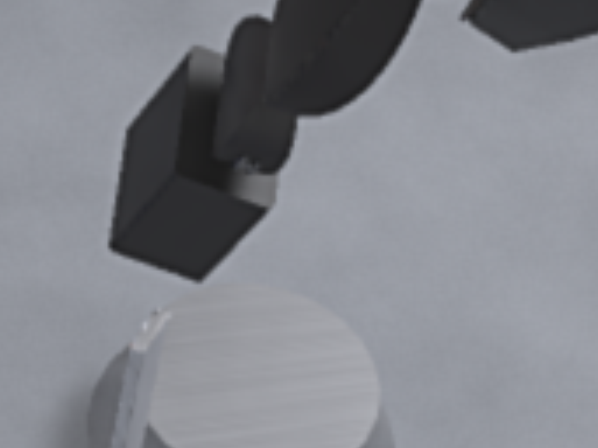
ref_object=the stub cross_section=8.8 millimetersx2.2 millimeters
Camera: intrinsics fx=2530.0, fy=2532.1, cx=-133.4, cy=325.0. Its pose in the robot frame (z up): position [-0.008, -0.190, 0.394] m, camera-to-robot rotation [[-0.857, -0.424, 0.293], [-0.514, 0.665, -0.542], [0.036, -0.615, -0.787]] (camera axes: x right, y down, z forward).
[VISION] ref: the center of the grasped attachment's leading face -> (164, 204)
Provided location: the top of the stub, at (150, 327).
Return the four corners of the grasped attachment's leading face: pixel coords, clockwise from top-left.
(126, 124), (219, 158), (202, 285), (106, 251)
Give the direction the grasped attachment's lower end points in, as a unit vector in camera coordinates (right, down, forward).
[-0.32, 0.45, 0.83]
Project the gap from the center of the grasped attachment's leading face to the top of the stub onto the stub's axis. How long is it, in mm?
32.1 mm
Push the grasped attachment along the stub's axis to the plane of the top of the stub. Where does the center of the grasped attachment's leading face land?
(134, 354)
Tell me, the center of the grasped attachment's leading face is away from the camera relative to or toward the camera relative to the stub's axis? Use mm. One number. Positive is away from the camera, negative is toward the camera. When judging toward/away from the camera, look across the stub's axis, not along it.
-5.4
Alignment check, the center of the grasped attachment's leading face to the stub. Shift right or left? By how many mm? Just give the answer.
right, 1.5 mm
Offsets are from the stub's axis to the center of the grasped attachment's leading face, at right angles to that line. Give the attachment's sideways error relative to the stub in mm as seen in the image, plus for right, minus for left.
-1.5 mm
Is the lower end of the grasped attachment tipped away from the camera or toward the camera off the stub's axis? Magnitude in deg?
away, 6°
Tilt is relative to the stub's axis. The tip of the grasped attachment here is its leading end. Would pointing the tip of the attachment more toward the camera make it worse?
No
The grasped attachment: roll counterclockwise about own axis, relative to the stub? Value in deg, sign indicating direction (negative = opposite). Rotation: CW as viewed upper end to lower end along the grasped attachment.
22
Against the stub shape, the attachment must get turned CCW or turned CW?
CW
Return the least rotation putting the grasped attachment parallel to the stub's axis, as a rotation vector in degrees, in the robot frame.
[-1, 20, 0]
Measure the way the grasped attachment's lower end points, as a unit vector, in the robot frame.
[0.33, 0.01, -0.94]
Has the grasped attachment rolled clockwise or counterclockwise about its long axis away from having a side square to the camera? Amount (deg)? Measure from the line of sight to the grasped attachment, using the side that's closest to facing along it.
counterclockwise, 26°
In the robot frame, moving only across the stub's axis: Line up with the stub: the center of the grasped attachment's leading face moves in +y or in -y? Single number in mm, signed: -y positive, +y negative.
5.6
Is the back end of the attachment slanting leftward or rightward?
It slants rightward.
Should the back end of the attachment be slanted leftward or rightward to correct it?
It should be slanted leftward.
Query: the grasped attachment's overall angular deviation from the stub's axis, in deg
20°
